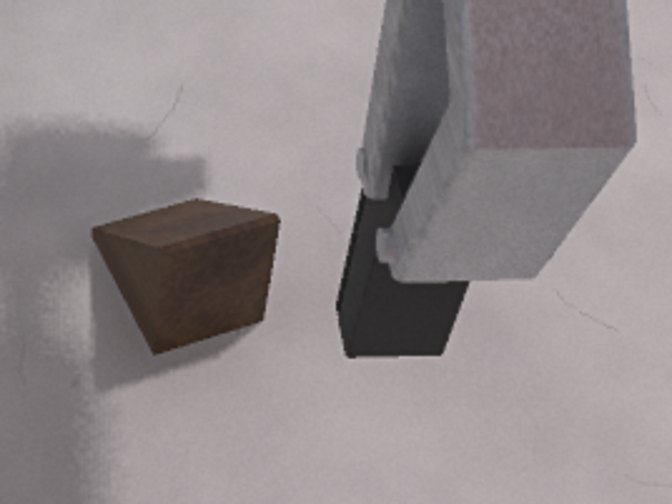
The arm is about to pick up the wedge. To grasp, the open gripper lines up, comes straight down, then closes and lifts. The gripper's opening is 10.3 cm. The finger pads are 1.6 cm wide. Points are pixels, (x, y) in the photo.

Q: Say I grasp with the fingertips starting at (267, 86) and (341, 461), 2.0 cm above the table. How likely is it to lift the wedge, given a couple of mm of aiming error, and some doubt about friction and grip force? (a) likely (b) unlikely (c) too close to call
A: b
